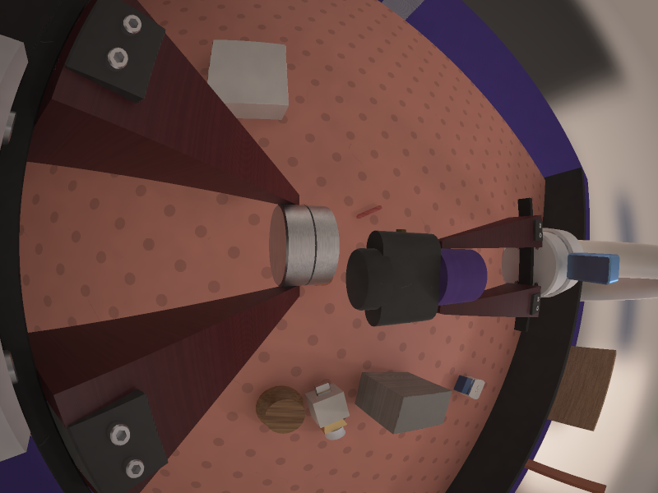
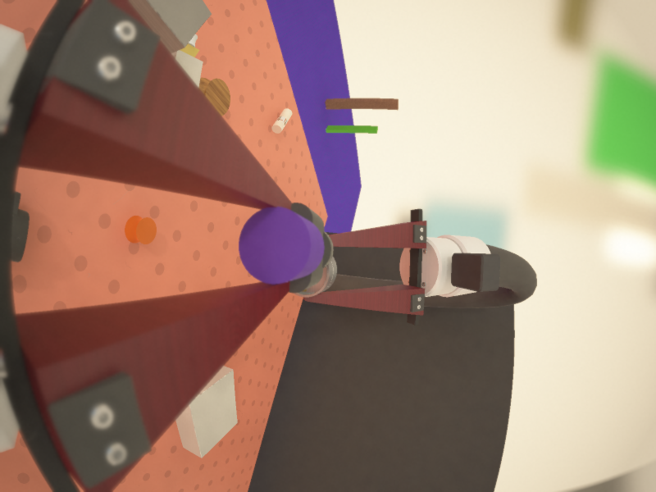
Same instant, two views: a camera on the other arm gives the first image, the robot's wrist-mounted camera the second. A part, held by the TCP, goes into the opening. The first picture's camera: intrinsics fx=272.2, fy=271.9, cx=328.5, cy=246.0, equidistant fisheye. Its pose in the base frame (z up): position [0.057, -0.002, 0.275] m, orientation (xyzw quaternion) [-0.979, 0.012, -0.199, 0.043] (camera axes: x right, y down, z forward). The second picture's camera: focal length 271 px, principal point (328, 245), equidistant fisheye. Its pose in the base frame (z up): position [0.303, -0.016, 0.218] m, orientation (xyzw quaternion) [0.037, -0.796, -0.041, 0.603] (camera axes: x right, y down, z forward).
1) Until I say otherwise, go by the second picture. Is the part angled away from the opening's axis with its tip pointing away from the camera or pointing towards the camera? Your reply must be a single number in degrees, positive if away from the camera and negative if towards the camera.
+7.4
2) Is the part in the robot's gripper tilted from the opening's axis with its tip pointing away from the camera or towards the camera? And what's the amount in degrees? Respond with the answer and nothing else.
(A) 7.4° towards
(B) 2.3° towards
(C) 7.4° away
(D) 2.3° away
C
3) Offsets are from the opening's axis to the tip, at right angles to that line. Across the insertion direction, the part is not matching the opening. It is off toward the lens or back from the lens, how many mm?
Toward the lens, 13.0 mm.
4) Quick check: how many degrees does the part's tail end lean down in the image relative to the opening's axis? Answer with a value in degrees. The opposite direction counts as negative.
-0.7
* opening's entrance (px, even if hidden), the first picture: (322, 245)
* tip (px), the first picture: (355, 279)
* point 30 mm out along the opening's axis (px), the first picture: (372, 245)
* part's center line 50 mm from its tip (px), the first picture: (435, 277)
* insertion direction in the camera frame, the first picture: [-0.92, 0.01, -0.40]
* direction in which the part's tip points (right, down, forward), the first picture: [-0.96, -0.03, -0.28]
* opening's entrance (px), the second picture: (304, 271)
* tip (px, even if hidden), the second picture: (311, 249)
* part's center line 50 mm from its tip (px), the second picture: (291, 247)
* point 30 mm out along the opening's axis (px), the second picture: (288, 275)
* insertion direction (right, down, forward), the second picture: [0.28, 0.01, 0.96]
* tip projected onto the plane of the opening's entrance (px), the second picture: (317, 249)
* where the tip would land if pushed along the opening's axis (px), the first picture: (331, 281)
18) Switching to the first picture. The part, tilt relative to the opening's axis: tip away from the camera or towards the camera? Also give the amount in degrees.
away, 7.1°
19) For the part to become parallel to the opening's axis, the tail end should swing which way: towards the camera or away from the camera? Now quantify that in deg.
away, 7.1°
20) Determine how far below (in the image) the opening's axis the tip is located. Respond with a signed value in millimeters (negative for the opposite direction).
+17.9
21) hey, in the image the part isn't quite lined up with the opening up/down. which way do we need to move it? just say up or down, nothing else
up
